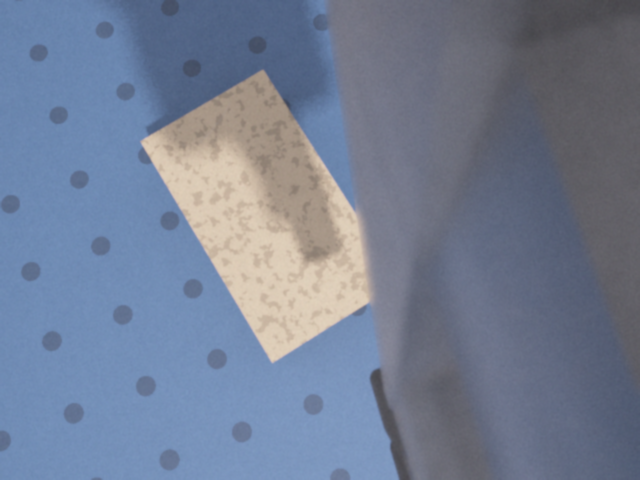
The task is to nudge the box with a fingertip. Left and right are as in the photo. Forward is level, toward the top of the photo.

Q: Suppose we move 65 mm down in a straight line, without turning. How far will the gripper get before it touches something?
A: All the way
